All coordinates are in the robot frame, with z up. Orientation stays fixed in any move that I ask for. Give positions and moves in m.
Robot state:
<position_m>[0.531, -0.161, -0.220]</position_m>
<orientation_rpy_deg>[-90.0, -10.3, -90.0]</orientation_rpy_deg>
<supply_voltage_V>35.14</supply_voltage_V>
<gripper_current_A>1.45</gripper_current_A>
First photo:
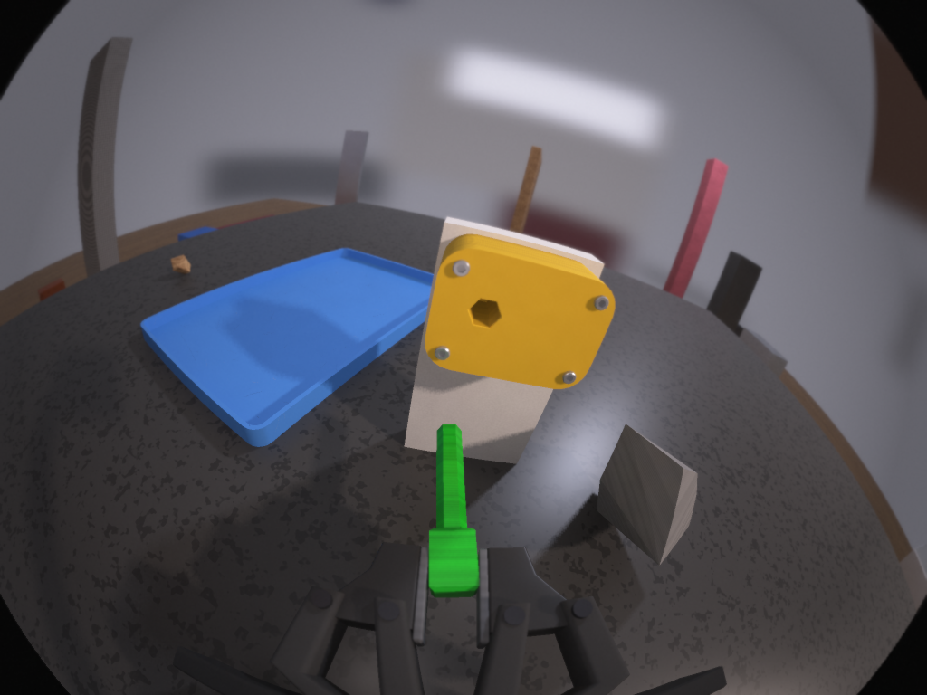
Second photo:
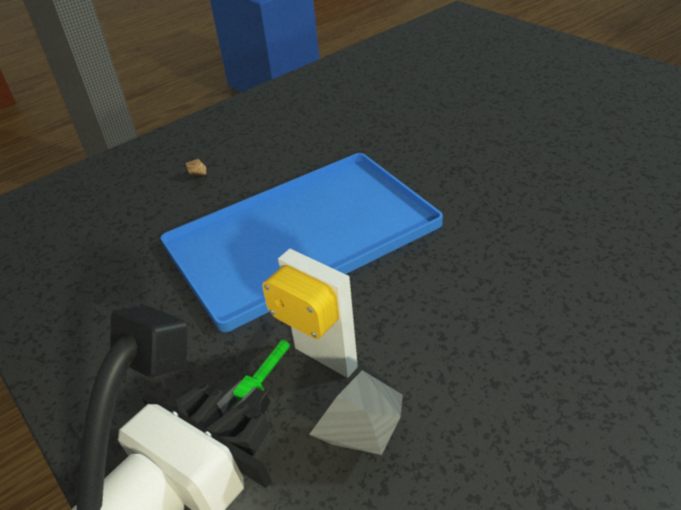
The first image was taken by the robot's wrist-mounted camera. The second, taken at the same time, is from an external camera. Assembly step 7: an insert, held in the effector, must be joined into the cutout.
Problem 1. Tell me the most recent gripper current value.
1.45 A
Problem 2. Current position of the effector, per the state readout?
[0.531, -0.161, -0.220]
